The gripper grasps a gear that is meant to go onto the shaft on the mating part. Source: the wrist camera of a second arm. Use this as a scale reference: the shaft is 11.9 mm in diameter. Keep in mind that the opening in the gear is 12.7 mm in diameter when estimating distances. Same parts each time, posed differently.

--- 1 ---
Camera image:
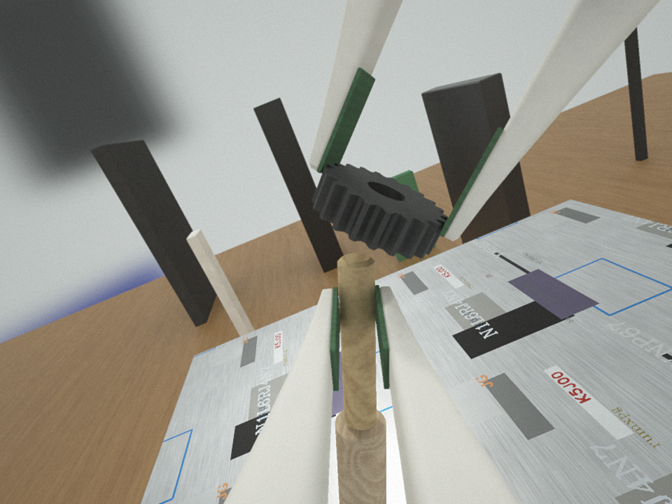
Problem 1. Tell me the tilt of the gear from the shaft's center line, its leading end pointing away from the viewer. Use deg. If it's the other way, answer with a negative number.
8

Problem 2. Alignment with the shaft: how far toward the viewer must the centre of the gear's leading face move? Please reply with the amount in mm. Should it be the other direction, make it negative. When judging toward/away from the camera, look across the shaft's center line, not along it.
2.8
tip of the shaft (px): (355, 257)

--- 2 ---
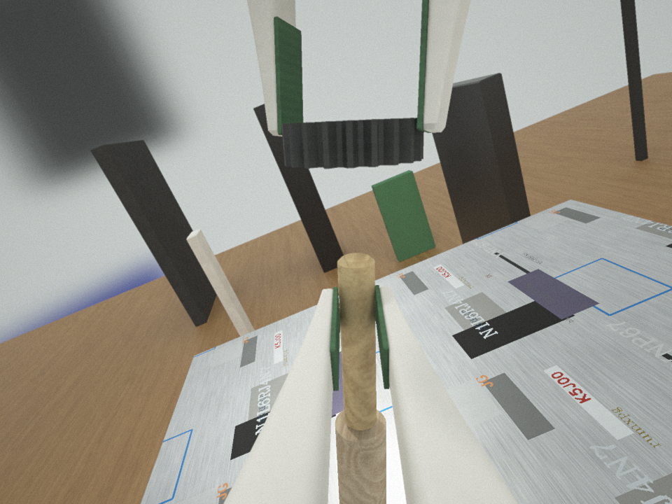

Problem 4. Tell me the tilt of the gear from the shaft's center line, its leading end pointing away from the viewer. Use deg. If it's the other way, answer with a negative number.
0

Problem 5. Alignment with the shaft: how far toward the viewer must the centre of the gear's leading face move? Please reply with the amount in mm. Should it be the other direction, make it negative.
0.0
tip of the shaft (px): (355, 257)

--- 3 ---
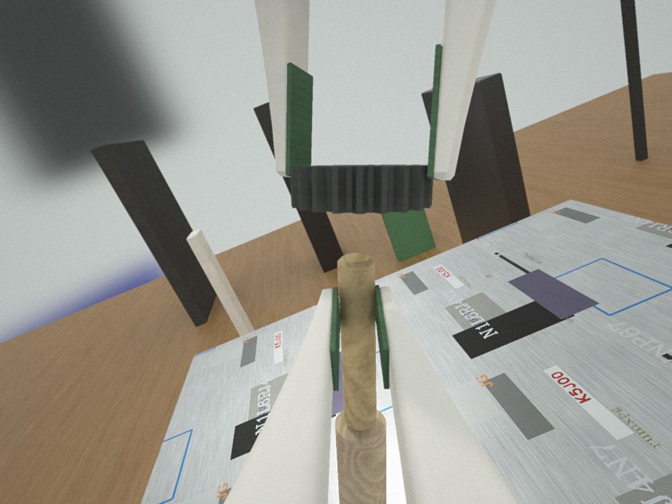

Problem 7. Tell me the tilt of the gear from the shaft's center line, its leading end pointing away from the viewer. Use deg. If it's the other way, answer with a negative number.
-5

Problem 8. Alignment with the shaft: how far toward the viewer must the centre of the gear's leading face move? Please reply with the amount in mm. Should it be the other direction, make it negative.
-5.0
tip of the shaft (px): (355, 257)

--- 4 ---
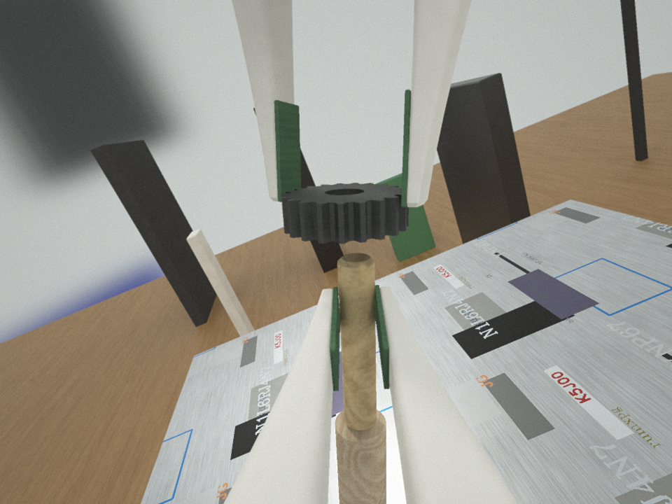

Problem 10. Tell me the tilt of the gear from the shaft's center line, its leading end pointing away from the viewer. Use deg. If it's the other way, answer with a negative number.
0

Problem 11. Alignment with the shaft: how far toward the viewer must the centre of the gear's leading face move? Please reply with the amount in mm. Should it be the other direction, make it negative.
6.3
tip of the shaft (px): (355, 257)

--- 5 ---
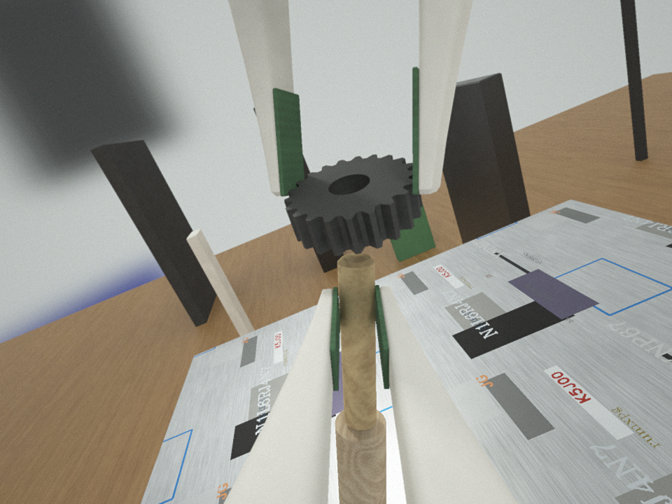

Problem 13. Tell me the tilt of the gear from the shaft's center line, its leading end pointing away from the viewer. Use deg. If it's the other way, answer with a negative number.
18

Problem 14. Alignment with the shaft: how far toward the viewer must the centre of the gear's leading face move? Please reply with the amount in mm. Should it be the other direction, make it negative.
2.1
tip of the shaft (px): (355, 257)

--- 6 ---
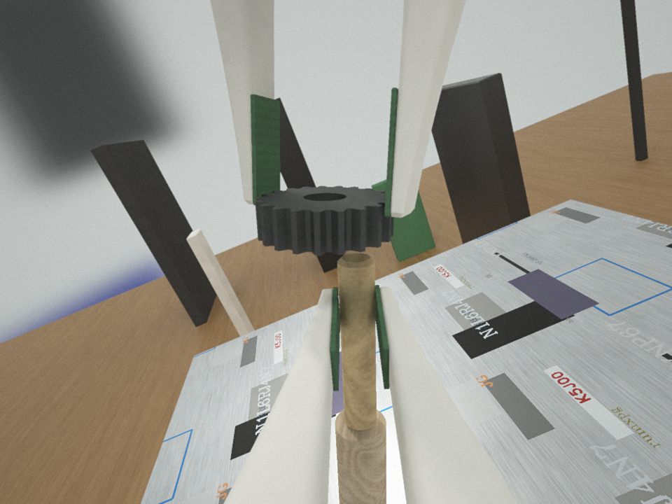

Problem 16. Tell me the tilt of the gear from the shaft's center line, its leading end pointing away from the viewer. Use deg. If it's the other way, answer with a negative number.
1

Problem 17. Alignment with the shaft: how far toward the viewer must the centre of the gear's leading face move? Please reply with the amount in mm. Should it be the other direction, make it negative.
-3.8
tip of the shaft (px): (355, 257)
